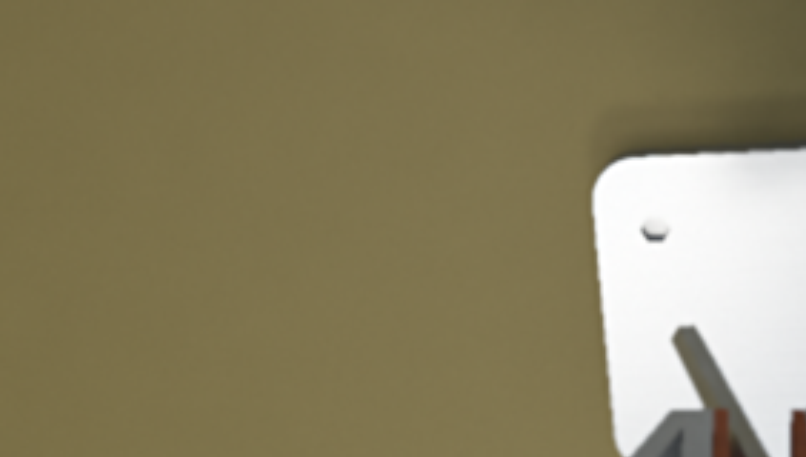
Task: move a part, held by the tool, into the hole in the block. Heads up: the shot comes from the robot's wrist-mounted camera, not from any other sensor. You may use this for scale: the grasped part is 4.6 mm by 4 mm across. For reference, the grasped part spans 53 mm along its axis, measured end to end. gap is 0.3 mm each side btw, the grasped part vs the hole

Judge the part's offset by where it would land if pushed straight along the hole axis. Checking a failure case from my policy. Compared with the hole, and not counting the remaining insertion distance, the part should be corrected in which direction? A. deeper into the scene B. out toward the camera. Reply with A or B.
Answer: B
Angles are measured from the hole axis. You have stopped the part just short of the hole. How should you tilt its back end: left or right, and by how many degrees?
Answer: Left, 11°
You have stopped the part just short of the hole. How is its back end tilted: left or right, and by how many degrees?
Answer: Right, 11°
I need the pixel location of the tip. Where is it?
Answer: [686, 337]
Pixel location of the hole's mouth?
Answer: [655, 230]
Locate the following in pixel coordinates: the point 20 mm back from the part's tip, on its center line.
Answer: [716, 395]
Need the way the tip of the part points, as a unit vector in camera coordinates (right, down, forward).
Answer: [-0.20, -0.36, 0.91]
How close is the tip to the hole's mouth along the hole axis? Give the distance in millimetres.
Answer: 42.4 mm
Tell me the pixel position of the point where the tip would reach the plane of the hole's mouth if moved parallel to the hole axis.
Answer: [691, 240]
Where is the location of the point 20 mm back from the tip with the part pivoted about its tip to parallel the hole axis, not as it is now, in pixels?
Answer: [682, 397]
